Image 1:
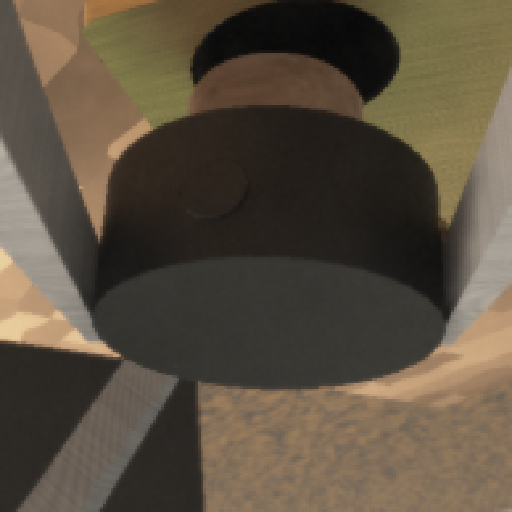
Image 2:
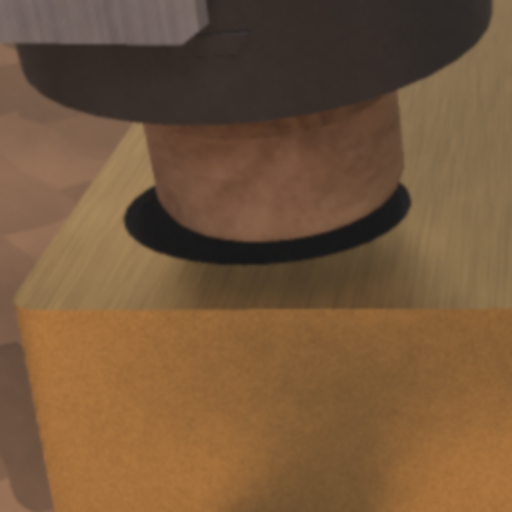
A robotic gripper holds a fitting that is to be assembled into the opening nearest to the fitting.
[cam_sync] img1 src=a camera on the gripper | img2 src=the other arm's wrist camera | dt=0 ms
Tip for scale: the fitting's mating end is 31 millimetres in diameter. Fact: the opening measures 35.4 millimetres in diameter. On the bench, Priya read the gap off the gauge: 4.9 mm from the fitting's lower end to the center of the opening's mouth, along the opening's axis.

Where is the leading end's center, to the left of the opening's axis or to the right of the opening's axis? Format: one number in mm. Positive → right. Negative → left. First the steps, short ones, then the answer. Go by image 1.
Leading end at (276, 104), opening at (295, 67)
Gap along the axis ≈ 4.9 mm
Pushed straight in, it lands at (274, 82)
Its miss has a component of 23.0 px left
Scale that way ≈ 5.6 px/mm
Offset = 23.0 / 5.6 = 4.1 mm
Final answer: -4.1
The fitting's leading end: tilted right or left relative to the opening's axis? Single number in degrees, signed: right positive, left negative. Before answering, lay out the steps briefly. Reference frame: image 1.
Leading end at (276, 104)
30 mm back along its center line: (271, 251)
If it were straight, that would be at (290, 252)
The difference has a component of 18.9 px left
At about 6.14 px/mm, that's 18.9 / 6.14 = 3.1 mm
Its back end leans asin(3.1 / 30) = 6° that way, so its leading end points right
Final answer: 6
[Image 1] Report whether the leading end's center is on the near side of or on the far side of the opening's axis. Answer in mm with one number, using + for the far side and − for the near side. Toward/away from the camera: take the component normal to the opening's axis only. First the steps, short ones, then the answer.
Image 1: leading end at (276, 104), opening at (295, 67)
Image 2: leading end at (282, 183), opening at (268, 206)
Let g be the gap along the axis, d the offset away from image 1's camera, and s the offset to the right in image 1
s ≈ -4.1 mm
In image 1 it looks 6.2 mm out along the axis: 0.79 g + 0.61 d + 0.01 s = 6.2
In image 2 it looks 2.1 mm across the axis (right is positive): 0.93 d + 0.37 s = 2.1
Solving: g = 4.9 mm, d = 3.9 mm
Final answer: 3.9
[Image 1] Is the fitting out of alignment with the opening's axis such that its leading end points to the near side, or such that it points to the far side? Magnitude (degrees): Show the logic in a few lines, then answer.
Leading end at (276, 104)
30 mm back along its center line: (271, 251)
If it were straight, that would be at (290, 252)
The difference has a component of 1.7 px to the near side
At about 2.67 px/mm, that's 1.7 / 2.67 = 0.6 mm
Its back end leans asin(0.6 / 30) = 1° that way, so its leading end points to the far side
Final answer: far side, 1°
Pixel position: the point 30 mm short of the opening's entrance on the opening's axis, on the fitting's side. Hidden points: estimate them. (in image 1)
(311, 212)
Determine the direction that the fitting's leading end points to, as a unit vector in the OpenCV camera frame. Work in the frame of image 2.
[0.07, 0.80, 0.59]
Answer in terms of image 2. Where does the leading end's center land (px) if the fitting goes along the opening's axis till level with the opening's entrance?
(286, 220)
